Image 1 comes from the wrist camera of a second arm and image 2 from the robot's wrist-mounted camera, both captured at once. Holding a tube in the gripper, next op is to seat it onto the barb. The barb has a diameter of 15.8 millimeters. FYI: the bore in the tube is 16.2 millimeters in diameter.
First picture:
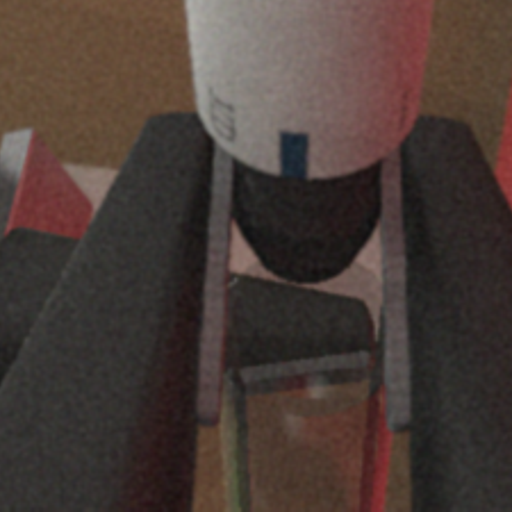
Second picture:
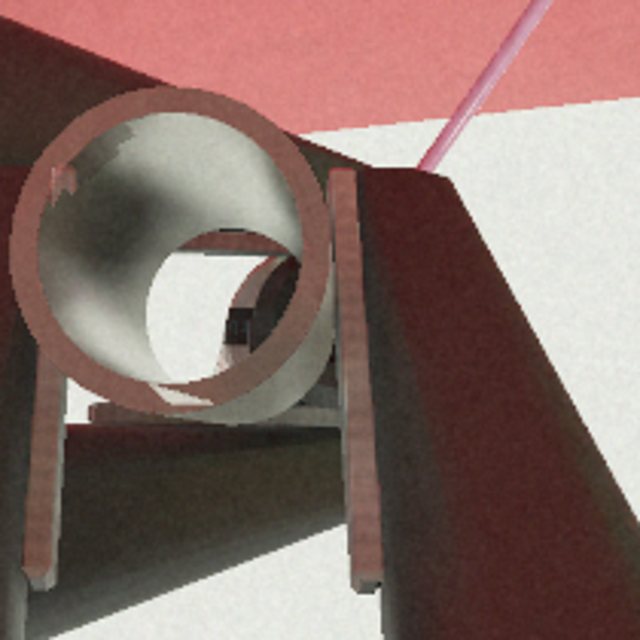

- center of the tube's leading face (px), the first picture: (307, 325)
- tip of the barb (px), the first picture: (306, 234)
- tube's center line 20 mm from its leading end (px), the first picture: (306, 427)
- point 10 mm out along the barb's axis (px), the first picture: (305, 282)
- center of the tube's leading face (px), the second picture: (231, 315)
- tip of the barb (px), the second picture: (338, 320)
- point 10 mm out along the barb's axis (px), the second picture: (349, 310)
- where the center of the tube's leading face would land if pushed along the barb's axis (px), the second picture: (231, 316)
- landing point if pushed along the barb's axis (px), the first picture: (308, 319)

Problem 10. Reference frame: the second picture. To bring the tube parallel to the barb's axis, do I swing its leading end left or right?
left

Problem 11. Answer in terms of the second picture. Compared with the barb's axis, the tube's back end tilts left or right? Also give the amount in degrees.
6° left

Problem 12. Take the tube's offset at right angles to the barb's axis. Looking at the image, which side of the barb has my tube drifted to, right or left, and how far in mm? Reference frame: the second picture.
Left, 10.1 mm

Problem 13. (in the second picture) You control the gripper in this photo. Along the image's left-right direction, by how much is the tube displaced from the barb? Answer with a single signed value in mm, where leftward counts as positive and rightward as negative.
+10.1 mm

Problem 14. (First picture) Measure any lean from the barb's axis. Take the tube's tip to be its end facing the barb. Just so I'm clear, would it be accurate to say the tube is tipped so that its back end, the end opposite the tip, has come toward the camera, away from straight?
Yes

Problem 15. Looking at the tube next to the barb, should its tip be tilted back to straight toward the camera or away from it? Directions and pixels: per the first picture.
Its tip should be tilted back toward the camera.
